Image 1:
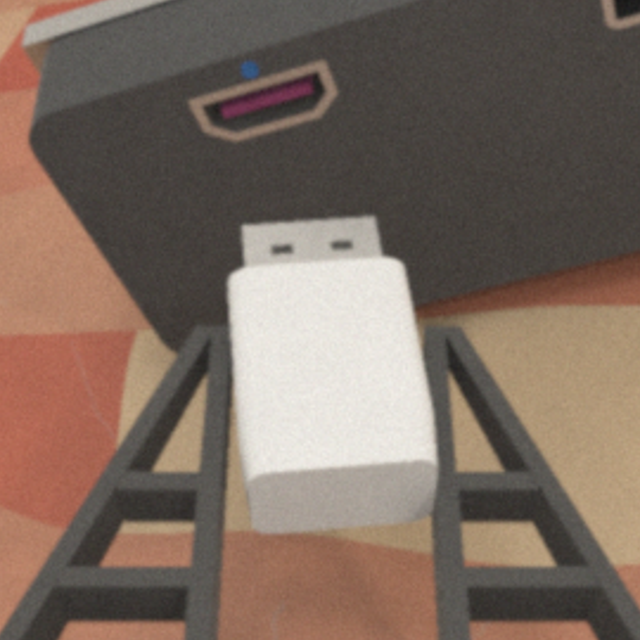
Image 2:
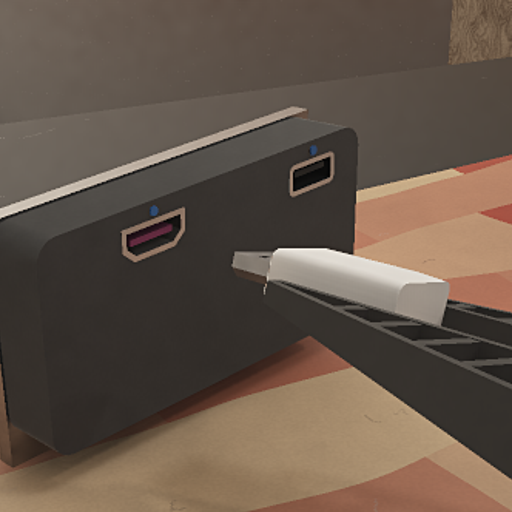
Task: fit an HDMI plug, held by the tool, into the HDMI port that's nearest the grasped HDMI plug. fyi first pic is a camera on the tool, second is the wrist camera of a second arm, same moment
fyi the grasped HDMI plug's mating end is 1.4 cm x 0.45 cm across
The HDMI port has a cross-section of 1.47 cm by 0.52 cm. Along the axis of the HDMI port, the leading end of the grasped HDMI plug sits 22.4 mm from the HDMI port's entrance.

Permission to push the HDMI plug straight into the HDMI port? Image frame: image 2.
Not yet. Tilt the HDMI plug's tail end 2.0° toward the bottom of the picture and 3.7° toward the viewer, pivoting on its tip. Twist it 18.4° anticlockwise, as seen from its tail end. Move the HDMI plug 1.1 mm toward the bottom of the picture and 4.4 mm toward the viewer. Then slide it straight in.
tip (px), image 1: (308, 235)
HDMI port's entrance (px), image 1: (266, 105)
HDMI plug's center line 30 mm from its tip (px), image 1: (338, 459)
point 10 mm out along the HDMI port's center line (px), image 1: (266, 160)
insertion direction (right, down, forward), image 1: [-0.03, -0.78, 0.62]
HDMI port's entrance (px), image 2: (154, 236)
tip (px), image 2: (254, 263)
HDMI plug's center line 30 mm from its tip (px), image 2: (397, 303)
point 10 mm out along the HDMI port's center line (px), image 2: (190, 248)
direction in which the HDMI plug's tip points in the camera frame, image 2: [-0.65, -0.29, 0.70]
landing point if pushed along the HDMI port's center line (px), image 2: (170, 236)
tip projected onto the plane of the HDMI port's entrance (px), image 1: (305, 103)
